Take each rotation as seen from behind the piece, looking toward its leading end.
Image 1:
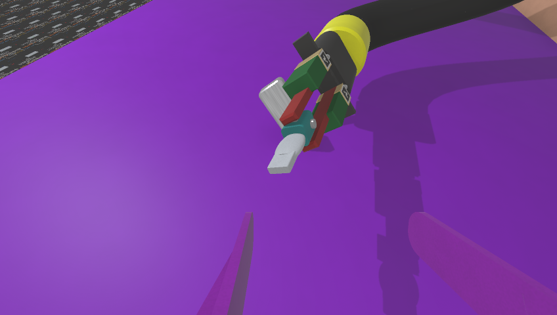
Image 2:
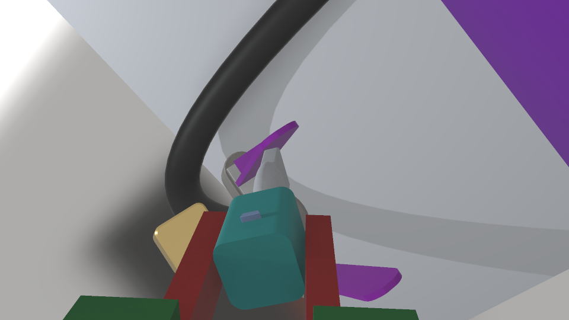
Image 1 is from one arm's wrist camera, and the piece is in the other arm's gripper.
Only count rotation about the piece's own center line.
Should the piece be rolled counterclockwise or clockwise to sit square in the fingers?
Clockwise
